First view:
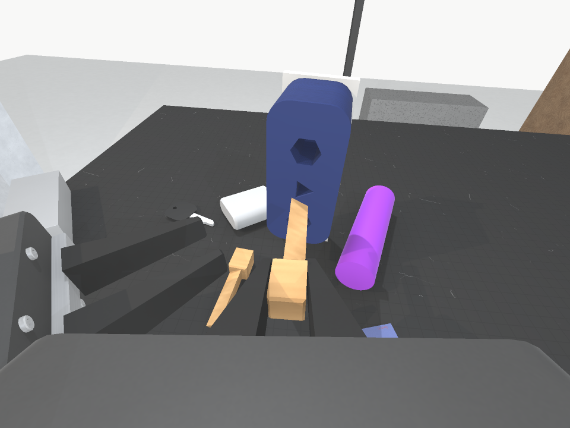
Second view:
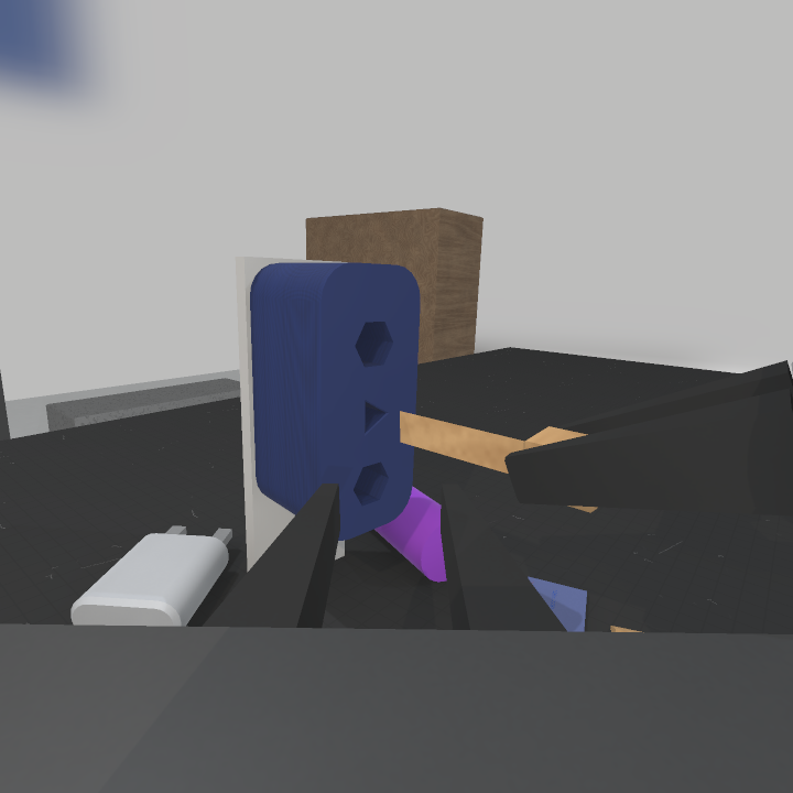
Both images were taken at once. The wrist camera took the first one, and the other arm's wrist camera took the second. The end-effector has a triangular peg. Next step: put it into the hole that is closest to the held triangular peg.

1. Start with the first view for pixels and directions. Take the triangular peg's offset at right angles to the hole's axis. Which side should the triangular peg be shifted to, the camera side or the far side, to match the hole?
The far side, 0.9 mm.

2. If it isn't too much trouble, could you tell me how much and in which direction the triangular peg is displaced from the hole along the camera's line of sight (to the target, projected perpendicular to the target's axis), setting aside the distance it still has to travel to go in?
0.9 mm toward the camera

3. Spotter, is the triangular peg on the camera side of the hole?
Yes

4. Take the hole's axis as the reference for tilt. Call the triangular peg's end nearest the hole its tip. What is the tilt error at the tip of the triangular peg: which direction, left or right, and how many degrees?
Left, 6°

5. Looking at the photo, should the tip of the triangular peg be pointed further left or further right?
It should be pointed further right.
